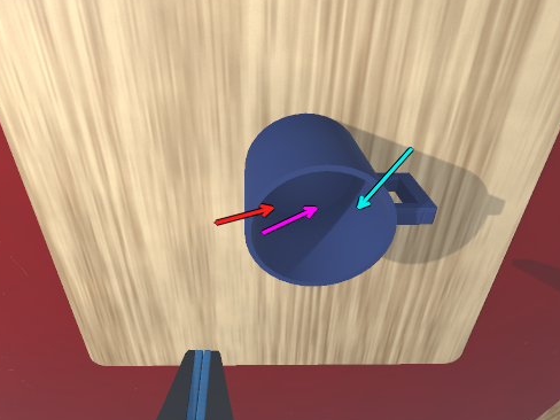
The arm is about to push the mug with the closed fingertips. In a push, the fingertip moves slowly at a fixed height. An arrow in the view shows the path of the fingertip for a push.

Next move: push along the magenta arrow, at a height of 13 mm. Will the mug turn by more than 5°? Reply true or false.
true

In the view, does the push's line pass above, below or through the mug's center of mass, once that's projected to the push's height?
Below it

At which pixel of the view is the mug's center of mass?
(316, 190)
